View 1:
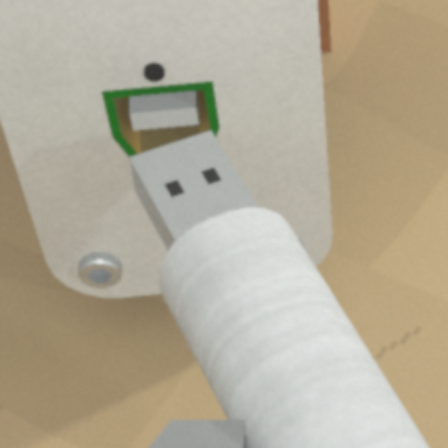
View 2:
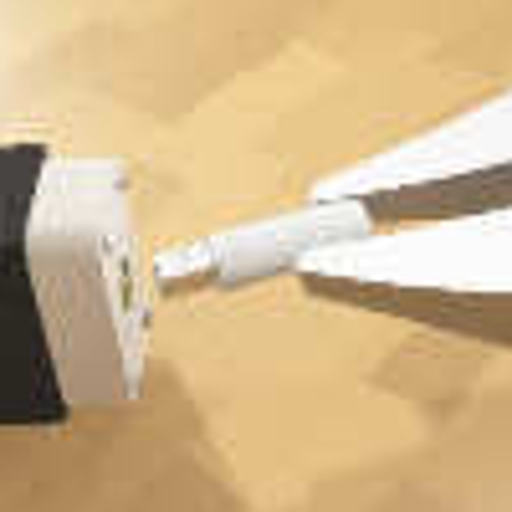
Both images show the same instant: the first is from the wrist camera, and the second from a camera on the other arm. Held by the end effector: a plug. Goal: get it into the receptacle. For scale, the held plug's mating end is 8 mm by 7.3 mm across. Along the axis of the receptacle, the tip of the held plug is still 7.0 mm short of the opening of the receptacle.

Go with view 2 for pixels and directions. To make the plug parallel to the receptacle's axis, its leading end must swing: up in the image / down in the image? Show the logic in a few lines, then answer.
Leading end at (158, 280)
30 mm back along its center line: (290, 243)
If it were straight, that would be at (297, 275)
The difference has a component of 32.4 px up in the image
At about 4.61 px/mm, that's 32.4 / 4.61 = 7.0 mm
Its back end leans asin(7.0 / 30) = 13° that way, so its leading end points down in the image
Answer: Up
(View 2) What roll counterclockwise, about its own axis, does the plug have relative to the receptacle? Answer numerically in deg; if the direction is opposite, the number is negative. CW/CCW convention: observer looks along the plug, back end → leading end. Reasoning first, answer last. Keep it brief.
Across its leading end, its midline runs from (156, 267) to (161, 293)
Matched to the receptacle, that would run from (156, 268) to (160, 292)
So it's rolled about 2° clockwise
Answer: -2
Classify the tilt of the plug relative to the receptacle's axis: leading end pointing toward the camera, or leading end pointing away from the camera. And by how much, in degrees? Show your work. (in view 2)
If it were straight, the plug would be seen about 80° from end-on
It's seen about 96° from end-on
Its back end leans 96 - 80 = 16° away from the camera, so its leading end points toward the camera
Answer: Toward, 16°
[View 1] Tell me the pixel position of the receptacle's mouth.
(164, 124)
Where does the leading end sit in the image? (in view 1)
(173, 170)
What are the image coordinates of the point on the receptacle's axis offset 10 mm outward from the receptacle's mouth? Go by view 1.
(166, 199)
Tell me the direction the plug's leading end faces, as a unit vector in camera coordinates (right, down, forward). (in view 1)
[-0.44, -0.72, 0.54]
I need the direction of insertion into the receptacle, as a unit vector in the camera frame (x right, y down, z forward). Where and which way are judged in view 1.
[-0.10, -0.79, 0.60]
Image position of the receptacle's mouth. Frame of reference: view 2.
(126, 286)
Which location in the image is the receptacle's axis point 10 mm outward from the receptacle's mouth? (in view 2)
(172, 284)
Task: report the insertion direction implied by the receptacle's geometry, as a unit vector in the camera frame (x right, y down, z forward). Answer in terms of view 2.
[-1.00, 0.04, 0.04]
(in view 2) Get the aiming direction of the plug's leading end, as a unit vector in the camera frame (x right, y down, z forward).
[-0.94, 0.25, -0.24]
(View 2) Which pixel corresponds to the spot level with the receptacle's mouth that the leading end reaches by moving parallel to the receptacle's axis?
(126, 281)
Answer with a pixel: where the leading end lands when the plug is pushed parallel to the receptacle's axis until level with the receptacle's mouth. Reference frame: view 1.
(172, 119)
